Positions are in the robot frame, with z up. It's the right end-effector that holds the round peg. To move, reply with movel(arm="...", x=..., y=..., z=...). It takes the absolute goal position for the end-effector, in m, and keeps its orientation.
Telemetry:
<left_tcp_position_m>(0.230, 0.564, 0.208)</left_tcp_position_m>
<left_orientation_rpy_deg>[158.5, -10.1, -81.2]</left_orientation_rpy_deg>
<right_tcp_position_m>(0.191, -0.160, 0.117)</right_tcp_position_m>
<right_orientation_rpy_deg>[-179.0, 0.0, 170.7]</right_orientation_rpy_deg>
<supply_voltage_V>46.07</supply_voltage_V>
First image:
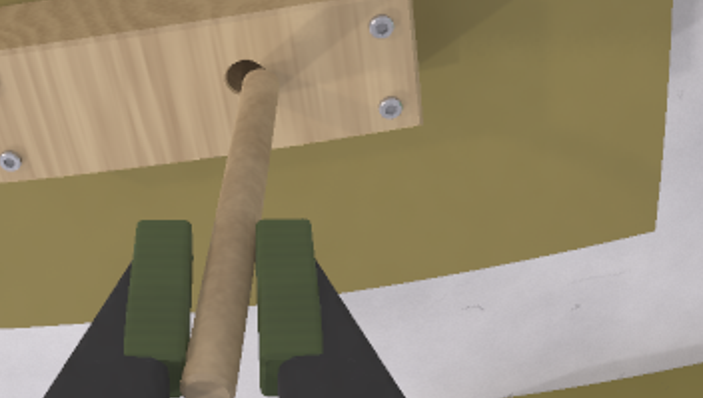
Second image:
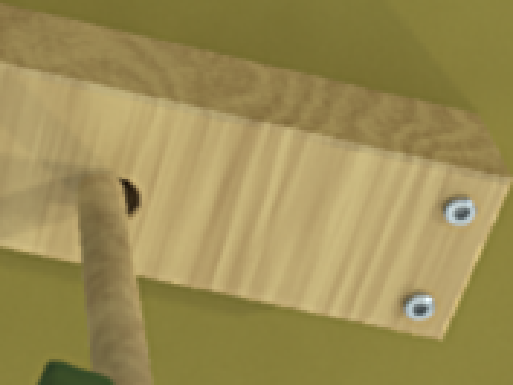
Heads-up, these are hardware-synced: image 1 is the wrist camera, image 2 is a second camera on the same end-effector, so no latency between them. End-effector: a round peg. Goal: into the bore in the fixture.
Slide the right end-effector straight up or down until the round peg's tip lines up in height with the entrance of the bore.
movel(arm="right", x=0.191, y=-0.160, z=0.117)
